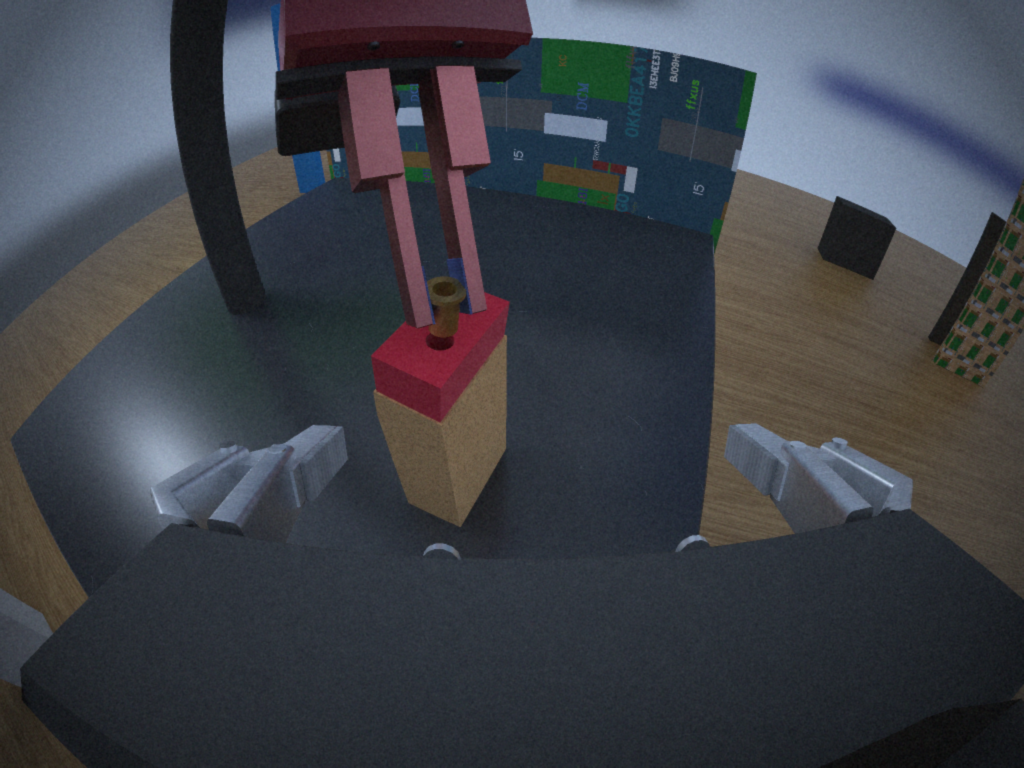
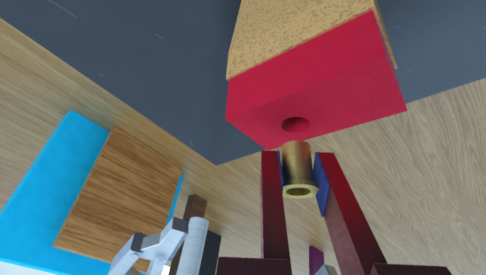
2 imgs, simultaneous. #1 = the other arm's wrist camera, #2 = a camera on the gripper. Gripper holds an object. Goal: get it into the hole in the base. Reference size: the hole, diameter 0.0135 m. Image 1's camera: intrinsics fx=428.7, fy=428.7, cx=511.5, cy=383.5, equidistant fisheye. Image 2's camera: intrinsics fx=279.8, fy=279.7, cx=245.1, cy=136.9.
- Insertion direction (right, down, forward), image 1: [-0.13, 0.65, 0.74]
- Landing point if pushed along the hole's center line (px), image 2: [294, 128]
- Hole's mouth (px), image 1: [440, 340]
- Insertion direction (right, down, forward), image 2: [0.04, -0.86, 0.50]
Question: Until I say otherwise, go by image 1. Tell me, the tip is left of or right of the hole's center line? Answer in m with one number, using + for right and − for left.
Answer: 0.0012
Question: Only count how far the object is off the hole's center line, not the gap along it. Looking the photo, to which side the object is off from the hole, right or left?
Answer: Right
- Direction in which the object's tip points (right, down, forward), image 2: [0.04, -0.86, 0.50]
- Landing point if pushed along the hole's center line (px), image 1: [442, 344]
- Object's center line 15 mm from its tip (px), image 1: [444, 300]
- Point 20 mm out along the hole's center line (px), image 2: [297, 164]
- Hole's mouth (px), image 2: [295, 125]
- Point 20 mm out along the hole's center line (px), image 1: [441, 306]
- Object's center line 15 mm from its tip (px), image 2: [297, 178]
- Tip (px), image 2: [295, 147]
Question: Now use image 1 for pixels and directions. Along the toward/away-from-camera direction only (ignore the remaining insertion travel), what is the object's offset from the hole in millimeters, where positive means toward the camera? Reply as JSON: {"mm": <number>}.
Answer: {"mm": 2.5}
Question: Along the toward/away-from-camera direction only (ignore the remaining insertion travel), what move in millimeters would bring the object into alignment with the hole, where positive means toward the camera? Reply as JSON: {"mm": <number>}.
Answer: {"mm": -2.5}
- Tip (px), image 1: [443, 327]
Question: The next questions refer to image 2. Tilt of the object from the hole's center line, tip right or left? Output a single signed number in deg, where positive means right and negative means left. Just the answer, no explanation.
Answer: 0
